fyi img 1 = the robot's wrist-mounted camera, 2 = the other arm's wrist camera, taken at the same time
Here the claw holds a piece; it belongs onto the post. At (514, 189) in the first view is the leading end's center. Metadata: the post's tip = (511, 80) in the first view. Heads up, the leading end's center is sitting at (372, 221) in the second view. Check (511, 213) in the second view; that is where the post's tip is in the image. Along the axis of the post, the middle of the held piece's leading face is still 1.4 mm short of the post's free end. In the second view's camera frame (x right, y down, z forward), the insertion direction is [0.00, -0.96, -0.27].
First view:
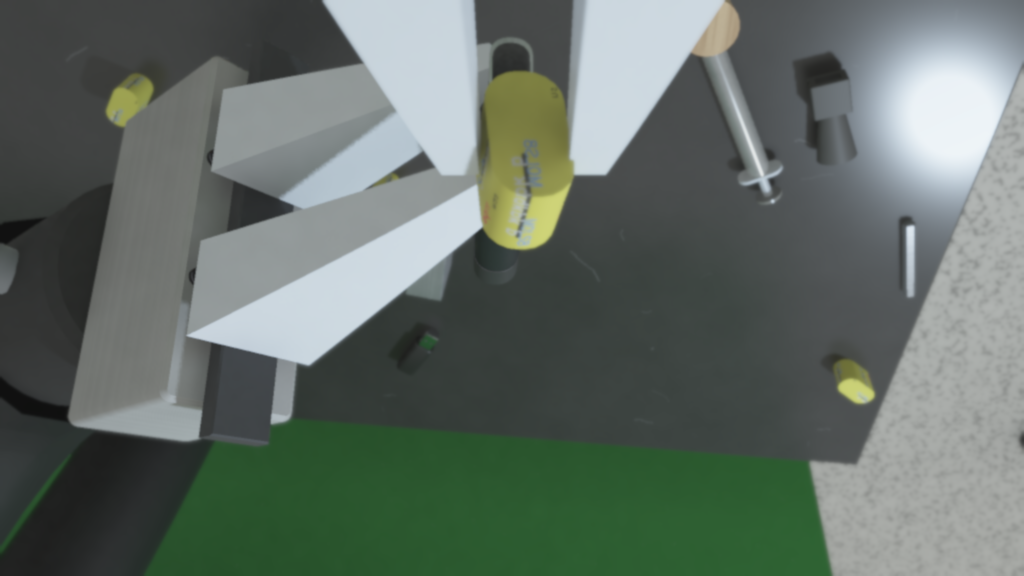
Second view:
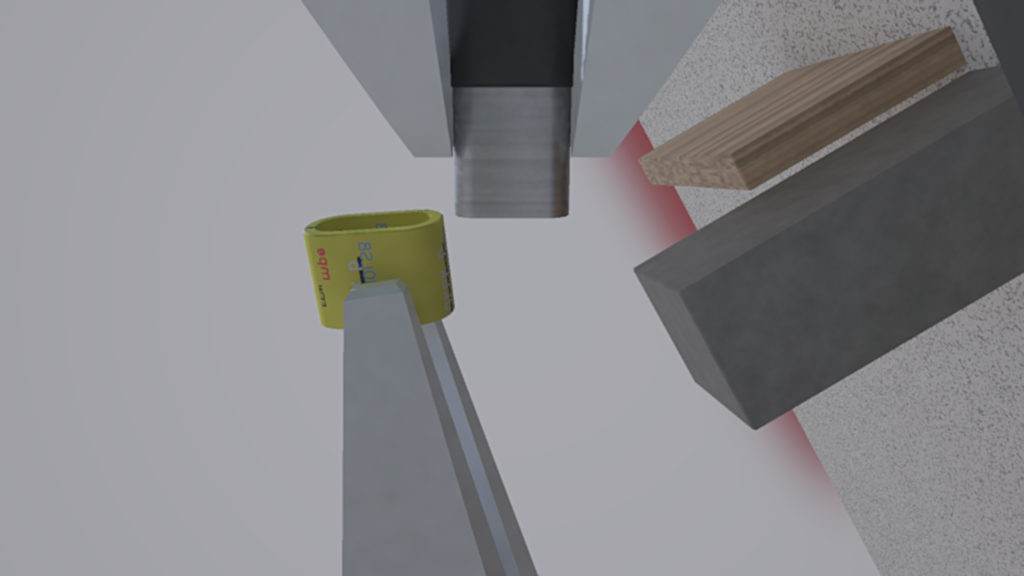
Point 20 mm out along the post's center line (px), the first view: (517, 9)
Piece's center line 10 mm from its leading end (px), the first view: (522, 157)
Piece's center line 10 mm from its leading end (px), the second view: (381, 276)
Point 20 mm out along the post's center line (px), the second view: (511, 325)
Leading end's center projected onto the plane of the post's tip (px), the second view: (372, 213)
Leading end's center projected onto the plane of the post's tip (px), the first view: (513, 193)

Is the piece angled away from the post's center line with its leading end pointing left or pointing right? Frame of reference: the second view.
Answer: Left

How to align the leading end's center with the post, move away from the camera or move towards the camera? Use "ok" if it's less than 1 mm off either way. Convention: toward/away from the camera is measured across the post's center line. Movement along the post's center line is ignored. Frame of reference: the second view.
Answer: Towards

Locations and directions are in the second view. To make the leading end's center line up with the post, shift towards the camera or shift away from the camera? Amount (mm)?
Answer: 2.6 mm towards

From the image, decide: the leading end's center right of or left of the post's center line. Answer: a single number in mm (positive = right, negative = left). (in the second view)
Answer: -23.8

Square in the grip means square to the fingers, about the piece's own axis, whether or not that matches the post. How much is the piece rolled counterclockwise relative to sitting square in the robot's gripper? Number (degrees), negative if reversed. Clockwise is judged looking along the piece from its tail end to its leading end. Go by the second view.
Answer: 6

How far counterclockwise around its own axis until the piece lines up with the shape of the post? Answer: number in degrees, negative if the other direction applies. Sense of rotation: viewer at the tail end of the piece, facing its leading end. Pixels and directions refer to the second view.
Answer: -6

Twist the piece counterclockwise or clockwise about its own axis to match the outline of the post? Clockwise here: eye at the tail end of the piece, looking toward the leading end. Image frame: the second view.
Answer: Clockwise
